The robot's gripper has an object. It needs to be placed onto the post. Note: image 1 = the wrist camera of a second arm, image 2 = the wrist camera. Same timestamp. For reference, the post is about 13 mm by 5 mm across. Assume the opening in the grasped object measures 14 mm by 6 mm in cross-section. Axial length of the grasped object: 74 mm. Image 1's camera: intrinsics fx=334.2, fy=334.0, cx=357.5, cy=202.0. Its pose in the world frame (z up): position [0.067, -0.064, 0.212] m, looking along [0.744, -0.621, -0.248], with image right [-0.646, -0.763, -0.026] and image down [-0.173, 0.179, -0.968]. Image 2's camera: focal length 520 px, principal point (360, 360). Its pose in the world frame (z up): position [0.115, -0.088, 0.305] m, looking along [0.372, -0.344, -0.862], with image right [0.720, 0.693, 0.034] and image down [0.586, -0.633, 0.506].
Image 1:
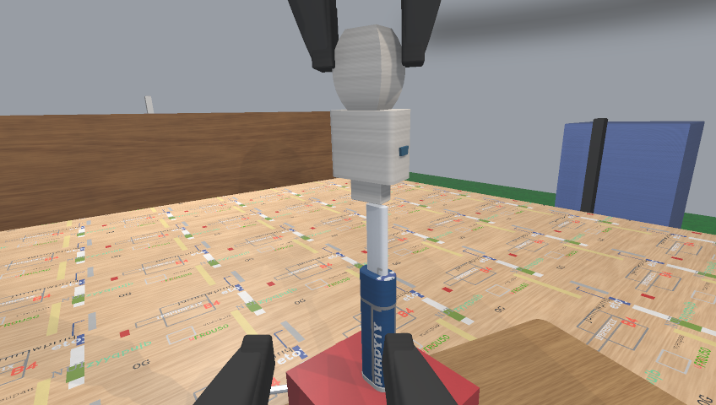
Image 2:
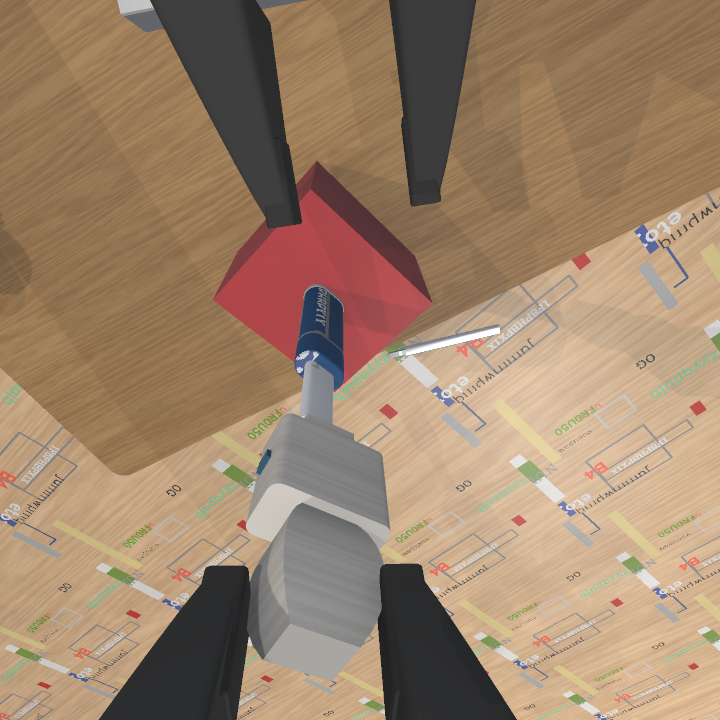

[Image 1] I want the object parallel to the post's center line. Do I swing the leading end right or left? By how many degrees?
0 deg

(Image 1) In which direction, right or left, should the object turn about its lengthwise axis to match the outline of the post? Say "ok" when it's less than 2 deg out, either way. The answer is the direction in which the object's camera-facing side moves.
left

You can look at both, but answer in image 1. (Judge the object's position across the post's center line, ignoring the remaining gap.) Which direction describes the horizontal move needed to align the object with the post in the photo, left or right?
Right

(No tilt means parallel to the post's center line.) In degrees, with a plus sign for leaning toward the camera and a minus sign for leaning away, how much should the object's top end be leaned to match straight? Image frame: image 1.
-4°

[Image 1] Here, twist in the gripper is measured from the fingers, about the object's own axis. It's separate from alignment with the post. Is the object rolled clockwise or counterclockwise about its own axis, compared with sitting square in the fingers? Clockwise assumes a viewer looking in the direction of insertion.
clockwise
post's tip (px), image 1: (376, 205)
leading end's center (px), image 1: (370, 199)
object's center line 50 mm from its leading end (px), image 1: (369, 89)
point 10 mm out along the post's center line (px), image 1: (376, 184)
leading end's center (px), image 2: (324, 433)
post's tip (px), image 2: (315, 428)
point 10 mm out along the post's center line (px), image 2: (314, 448)
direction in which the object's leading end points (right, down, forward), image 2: [-0.03, -0.45, 0.89]
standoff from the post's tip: 0.0027 m
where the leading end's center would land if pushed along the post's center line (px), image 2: (324, 428)
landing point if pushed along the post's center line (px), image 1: (370, 205)

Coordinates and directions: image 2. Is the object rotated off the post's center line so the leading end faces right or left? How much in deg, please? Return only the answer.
right, 1 deg

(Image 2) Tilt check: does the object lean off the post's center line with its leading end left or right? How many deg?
right, 1 deg
